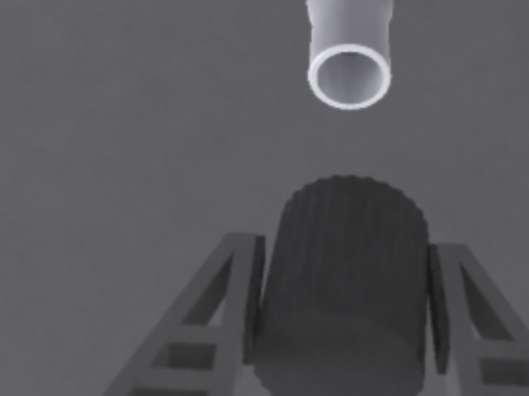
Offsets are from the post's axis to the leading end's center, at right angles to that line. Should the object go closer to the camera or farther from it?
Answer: Farther
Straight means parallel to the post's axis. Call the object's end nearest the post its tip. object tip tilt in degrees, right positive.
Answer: 6
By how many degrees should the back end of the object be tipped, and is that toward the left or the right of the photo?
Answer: 6°, toward the right.
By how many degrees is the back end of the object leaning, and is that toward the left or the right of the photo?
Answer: 6°, toward the left.
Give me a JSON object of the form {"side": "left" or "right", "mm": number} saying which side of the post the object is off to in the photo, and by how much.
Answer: {"side": "right", "mm": 0.9}
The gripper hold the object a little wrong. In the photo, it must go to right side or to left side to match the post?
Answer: Left side
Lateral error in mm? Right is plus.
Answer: 0.9 mm
